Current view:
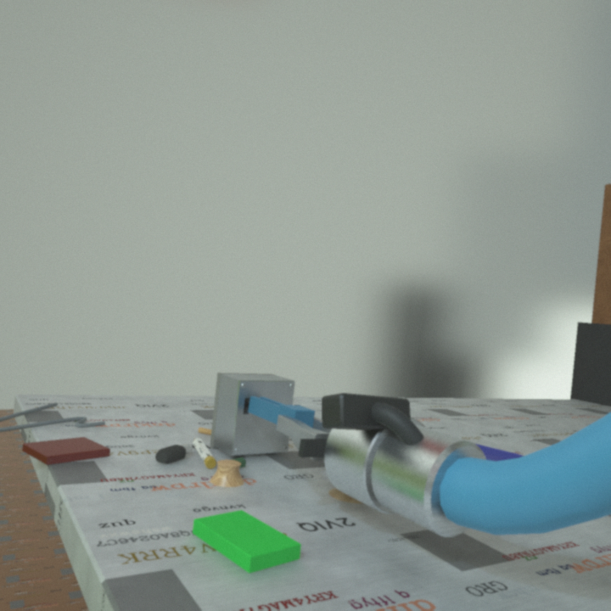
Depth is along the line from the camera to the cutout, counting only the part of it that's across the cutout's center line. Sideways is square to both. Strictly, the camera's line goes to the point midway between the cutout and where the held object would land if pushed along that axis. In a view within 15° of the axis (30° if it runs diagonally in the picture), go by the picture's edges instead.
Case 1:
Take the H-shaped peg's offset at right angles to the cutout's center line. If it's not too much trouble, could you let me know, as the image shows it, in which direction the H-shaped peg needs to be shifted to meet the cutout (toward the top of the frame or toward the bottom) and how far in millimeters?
Toward the bottom of the frame, 3.5 mm
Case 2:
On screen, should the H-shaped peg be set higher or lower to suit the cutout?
lower
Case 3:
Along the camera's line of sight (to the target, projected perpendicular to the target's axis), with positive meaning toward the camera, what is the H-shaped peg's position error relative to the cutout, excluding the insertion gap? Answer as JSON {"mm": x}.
{"mm": -2.1}
